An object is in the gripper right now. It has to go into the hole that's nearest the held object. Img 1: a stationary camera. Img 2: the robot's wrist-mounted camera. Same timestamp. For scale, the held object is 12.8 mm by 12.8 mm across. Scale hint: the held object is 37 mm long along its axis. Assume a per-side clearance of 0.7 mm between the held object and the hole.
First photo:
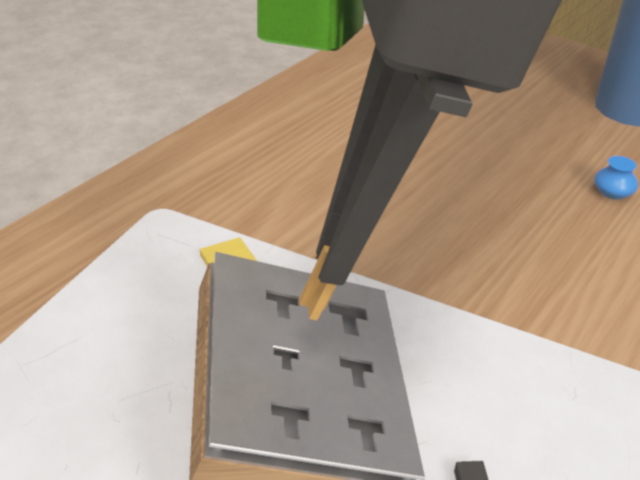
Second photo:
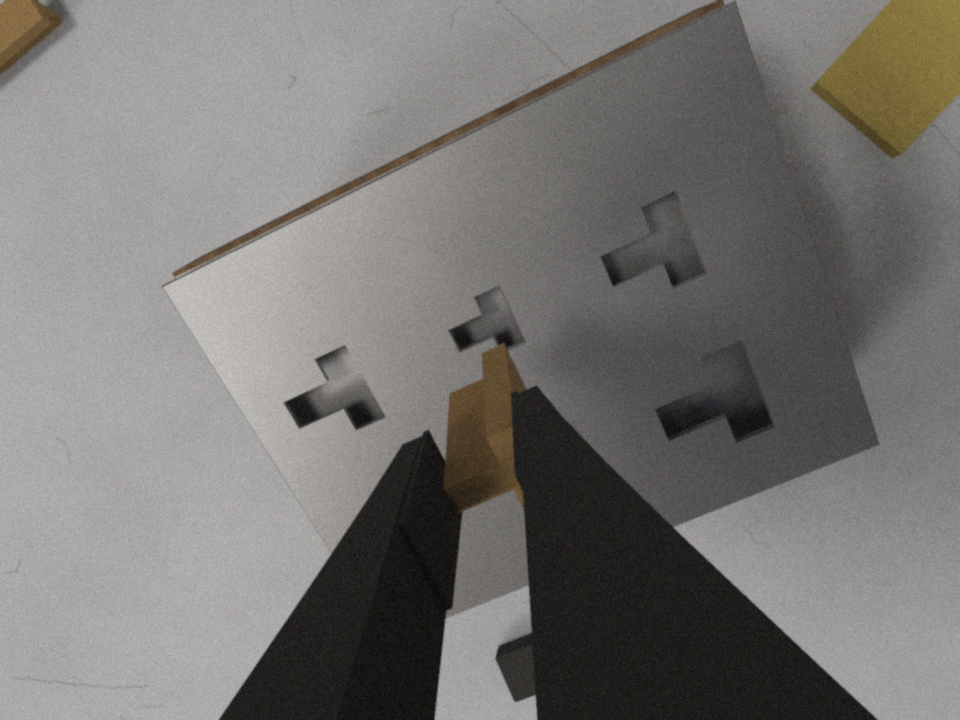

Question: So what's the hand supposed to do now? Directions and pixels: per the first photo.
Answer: It's lined up and straight, so push it straight in.
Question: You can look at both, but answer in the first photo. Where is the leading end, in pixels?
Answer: (311, 311)
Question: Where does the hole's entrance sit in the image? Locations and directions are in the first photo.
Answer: (287, 358)
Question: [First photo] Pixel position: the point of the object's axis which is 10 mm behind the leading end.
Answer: (318, 297)
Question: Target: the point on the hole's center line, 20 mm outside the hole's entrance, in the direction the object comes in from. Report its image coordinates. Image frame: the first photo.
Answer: (300, 332)
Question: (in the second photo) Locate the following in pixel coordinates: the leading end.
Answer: (486, 386)
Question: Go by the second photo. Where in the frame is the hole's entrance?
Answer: (483, 328)
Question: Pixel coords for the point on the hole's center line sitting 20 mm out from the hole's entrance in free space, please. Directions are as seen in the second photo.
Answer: (484, 357)
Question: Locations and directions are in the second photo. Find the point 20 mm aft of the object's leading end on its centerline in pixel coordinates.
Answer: (489, 433)
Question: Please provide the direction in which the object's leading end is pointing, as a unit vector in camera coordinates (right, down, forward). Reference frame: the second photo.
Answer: [-0.02, -0.33, 0.94]
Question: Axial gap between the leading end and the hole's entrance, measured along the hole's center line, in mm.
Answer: 35.3 mm
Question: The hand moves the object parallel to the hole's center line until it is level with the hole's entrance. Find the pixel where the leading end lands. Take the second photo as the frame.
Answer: (483, 329)
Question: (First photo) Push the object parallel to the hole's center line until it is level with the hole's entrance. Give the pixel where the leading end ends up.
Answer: (287, 359)
